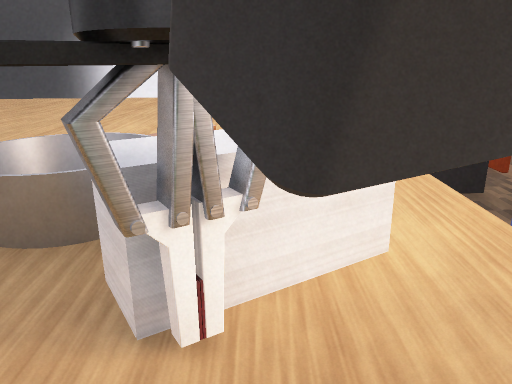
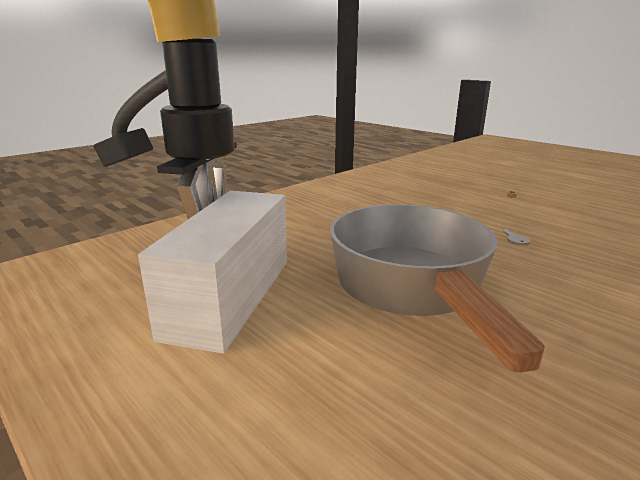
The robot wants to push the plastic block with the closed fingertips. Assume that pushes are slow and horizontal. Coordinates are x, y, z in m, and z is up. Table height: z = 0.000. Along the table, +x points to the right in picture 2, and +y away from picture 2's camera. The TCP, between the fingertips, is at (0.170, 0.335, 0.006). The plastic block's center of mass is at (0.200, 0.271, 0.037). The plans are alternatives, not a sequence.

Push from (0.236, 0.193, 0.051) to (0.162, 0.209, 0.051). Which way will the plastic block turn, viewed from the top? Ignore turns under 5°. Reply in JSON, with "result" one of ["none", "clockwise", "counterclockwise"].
{"result": "clockwise"}

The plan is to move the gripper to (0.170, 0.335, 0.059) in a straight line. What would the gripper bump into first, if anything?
Nothing

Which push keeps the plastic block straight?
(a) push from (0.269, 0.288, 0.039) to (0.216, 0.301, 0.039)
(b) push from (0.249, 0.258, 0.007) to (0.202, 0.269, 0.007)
(b)

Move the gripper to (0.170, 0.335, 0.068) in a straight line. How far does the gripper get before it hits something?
All the way

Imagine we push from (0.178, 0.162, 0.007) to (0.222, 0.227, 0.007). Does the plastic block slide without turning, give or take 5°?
No.

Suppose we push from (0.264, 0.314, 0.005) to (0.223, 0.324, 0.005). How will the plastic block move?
It slides, and turns counterclockwise by about 15° (seen from above).

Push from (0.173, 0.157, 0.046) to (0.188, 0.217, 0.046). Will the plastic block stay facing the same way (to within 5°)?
Yes.

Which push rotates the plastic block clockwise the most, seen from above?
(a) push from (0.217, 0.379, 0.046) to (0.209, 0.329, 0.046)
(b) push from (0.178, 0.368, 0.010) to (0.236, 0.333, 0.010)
(b)

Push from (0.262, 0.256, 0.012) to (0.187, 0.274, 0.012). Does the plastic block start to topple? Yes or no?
No

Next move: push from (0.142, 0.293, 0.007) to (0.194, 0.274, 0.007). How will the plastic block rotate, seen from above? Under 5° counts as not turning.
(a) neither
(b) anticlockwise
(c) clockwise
a
